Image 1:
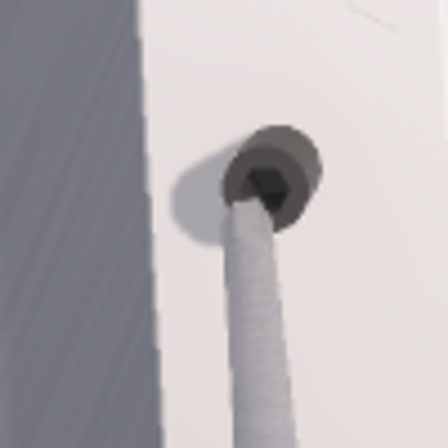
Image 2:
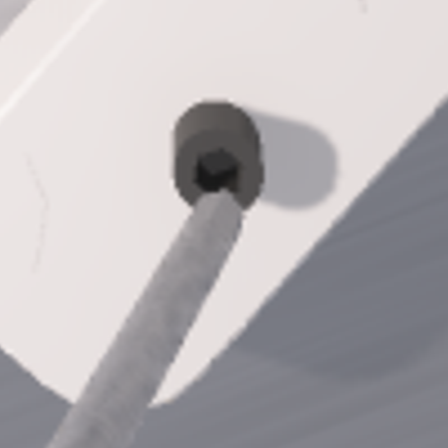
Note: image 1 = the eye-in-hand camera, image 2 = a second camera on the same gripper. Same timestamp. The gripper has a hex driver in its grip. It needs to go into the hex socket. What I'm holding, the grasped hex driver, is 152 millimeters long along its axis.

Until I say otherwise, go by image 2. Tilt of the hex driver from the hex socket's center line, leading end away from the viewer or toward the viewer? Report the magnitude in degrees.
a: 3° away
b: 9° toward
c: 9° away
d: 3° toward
c

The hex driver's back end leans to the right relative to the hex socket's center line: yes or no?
No

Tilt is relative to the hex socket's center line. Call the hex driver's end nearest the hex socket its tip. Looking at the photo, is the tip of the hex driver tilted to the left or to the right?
To the right.

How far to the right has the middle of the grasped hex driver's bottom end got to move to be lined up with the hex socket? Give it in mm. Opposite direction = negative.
0.0
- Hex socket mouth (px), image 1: [265, 189]
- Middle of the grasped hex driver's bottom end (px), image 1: [246, 221]
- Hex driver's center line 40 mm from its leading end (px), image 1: [262, 407]
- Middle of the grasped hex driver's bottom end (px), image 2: [220, 214]
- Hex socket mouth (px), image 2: [218, 173]
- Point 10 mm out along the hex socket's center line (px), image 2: [222, 227]
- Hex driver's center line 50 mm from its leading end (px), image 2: [97, 431]
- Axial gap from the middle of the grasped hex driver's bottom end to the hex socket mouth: 7.9 mm
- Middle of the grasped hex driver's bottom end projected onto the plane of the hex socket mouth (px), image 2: [217, 172]
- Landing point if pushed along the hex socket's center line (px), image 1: [266, 190]
